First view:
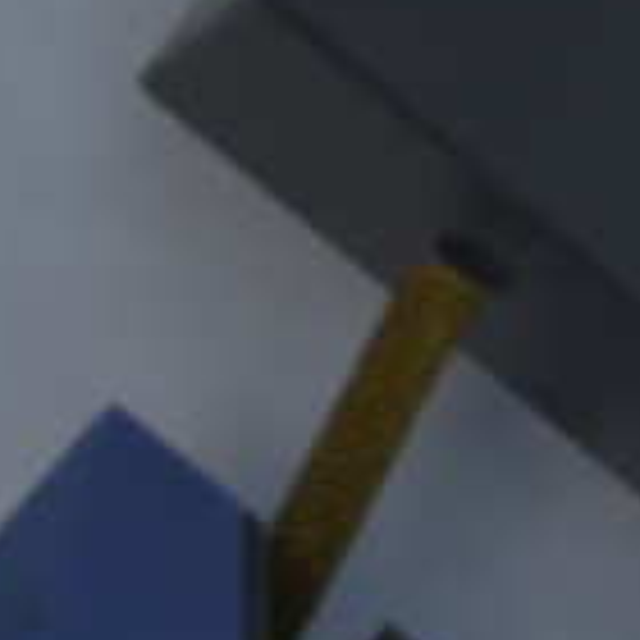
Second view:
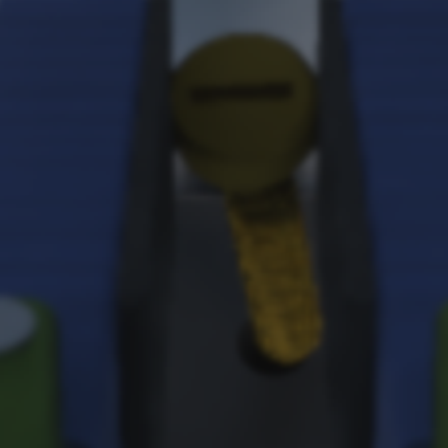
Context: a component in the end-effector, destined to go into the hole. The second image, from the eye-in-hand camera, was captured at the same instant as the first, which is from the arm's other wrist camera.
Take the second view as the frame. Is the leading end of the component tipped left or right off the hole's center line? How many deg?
Right, 5 deg

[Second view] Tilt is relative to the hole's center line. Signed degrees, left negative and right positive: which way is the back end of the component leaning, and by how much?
-5°

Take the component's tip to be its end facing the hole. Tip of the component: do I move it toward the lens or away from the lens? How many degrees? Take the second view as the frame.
Toward the lens, 3°
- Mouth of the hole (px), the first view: (474, 263)
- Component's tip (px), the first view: (441, 285)
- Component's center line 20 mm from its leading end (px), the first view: (291, 572)
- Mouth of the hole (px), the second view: (273, 342)
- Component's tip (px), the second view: (288, 330)
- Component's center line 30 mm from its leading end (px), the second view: (245, 117)
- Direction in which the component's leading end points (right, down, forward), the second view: [0.12, 0.63, 0.77]
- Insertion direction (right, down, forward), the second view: [0.02, 0.67, 0.74]
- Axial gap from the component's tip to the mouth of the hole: 2.6 mm
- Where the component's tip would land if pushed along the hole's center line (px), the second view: (288, 347)
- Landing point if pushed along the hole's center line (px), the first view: (464, 251)

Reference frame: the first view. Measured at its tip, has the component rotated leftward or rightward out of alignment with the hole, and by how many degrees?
Leftward, 6°

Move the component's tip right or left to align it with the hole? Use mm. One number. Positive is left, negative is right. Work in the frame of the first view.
-0.9
